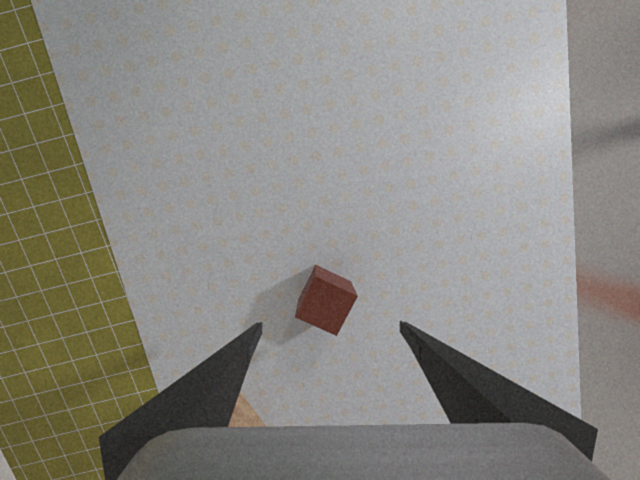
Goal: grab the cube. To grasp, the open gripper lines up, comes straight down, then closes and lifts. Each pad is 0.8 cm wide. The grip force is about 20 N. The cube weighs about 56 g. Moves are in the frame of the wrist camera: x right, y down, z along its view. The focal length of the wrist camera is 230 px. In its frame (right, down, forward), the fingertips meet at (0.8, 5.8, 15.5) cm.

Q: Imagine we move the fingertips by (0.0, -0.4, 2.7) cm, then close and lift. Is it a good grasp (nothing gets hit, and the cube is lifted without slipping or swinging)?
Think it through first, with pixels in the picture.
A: Open fingertips: (271, 309) and (388, 308)
Their height above the table: 4.9 cm
Way in: clear.
Between the pads: nothing. They close 0.9 cm short of it.
Answer: No.

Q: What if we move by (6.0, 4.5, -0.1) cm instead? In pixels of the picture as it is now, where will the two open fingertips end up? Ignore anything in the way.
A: (352, 394) and (489, 393)

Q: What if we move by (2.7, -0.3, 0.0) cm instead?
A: (303, 323) and (439, 322)
